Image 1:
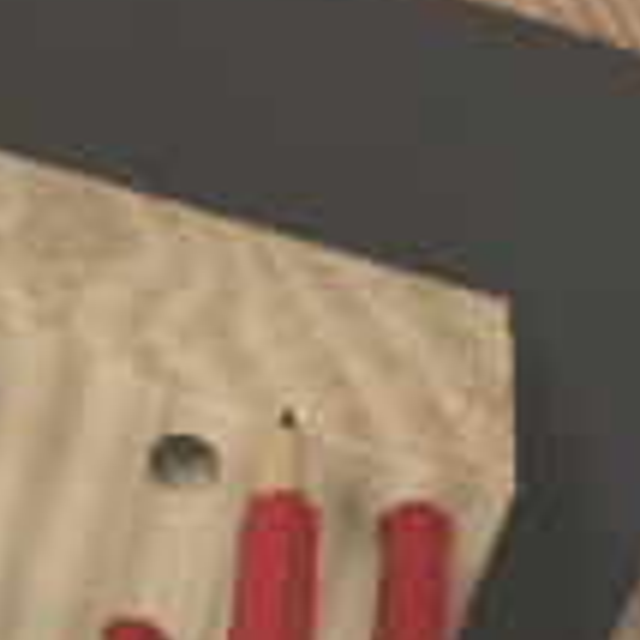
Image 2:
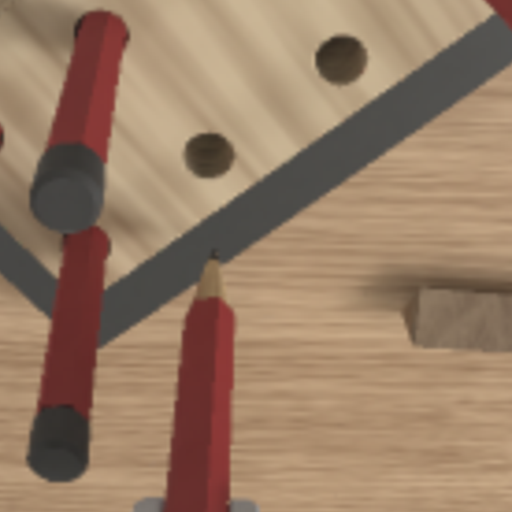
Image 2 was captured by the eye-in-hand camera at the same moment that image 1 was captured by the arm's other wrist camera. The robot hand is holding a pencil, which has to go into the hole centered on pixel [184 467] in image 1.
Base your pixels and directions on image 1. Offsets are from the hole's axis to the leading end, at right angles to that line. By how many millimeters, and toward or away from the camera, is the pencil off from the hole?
15.4 mm toward the camera.

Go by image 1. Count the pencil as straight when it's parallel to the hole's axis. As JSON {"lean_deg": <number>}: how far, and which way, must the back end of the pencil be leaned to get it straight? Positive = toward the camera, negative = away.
{"lean_deg": 2}

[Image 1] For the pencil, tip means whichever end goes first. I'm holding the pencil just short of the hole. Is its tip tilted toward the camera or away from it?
Toward the camera.

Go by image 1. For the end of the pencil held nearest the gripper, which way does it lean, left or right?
right

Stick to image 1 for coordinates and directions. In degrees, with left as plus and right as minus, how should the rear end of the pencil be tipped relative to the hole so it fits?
+4°

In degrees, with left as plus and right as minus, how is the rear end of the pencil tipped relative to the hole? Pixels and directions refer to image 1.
-4°

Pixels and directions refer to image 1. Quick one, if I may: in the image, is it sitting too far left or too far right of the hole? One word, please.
right

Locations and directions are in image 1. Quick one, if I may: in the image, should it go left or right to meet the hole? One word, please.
left
